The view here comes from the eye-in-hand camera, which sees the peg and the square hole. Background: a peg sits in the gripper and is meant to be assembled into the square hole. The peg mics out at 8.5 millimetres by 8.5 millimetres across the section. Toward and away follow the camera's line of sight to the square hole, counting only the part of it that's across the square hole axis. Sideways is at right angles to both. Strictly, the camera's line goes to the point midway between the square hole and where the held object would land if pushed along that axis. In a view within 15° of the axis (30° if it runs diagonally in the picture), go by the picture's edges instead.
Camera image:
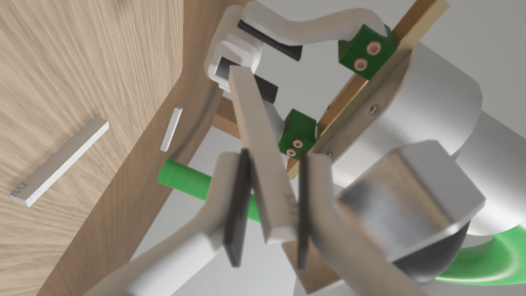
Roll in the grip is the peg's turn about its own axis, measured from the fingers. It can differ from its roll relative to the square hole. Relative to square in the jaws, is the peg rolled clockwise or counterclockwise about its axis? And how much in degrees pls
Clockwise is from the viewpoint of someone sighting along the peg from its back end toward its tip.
13 deg clockwise
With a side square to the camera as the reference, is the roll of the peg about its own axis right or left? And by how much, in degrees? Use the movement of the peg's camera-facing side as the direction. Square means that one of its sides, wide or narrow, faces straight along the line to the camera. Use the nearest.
20 deg right
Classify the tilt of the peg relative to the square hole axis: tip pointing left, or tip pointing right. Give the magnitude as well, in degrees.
16 deg left
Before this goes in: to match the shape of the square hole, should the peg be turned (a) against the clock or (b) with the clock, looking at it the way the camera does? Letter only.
b
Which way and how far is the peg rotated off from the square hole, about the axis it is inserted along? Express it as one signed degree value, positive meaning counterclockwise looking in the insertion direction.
+14°
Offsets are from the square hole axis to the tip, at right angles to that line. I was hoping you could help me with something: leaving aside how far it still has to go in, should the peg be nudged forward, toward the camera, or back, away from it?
back
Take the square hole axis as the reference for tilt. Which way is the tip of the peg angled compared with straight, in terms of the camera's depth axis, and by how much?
Away from the camera, 7°
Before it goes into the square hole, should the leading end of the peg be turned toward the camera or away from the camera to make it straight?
toward
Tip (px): [239, 74]
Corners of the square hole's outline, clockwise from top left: [221, 56], [243, 66], [235, 84], [214, 74]
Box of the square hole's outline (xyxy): [214, 56, 243, 84]
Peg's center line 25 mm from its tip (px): [249, 111]
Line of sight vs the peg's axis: 31 deg
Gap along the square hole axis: 3 mm
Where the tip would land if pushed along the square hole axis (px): [240, 70]
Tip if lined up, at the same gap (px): [227, 74]
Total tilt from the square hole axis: 17 deg
